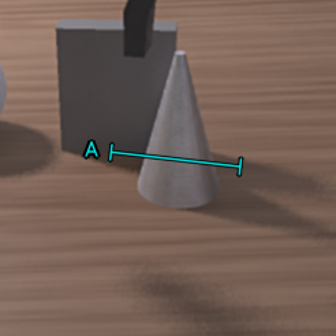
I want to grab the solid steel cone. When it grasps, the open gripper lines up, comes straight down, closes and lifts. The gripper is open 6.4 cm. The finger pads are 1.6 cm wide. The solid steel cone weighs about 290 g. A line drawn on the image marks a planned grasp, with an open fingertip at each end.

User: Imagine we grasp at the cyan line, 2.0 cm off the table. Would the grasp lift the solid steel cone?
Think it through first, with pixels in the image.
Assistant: Open fingertips: [111, 152] and [240, 166]
Way in: clear.
The fingers overlap it by 5.3 cm from their tips.
Width at the pads: 3.0 cm
Once gripped, the pads press on it about 15° from head-on.
Weight: about 290 g
Center of mass: [178, 150], 0.7 cm horizontally from the middle of where it's gripped
The pads can hold that.
Answer: Yes
